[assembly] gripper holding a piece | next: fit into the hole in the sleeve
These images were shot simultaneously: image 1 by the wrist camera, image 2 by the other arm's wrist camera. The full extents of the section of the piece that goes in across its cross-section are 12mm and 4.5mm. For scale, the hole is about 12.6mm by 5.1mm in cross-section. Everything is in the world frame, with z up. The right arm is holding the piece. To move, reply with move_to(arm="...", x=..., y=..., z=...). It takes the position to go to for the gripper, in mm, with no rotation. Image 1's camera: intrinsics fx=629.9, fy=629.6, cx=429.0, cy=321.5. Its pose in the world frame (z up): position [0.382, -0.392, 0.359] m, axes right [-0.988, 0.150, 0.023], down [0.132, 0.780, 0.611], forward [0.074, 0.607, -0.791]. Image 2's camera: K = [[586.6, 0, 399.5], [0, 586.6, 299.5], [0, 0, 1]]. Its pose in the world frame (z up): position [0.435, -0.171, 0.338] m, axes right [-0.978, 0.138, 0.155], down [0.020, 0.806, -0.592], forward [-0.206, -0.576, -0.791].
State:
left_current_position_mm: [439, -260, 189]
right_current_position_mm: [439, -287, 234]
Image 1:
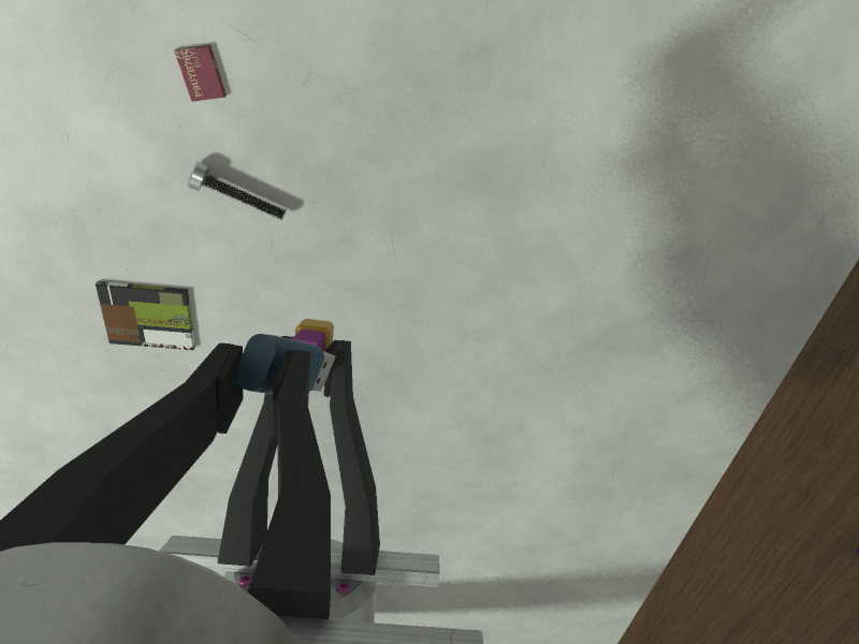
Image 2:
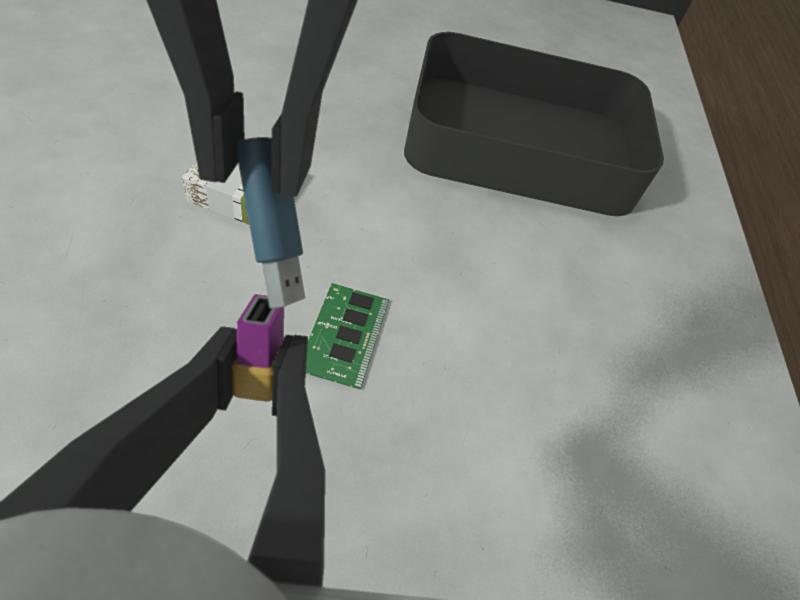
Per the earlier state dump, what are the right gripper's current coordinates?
[439, -287, 234]
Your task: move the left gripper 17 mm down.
move_to(arm="left", x=439, y=-260, z=172)
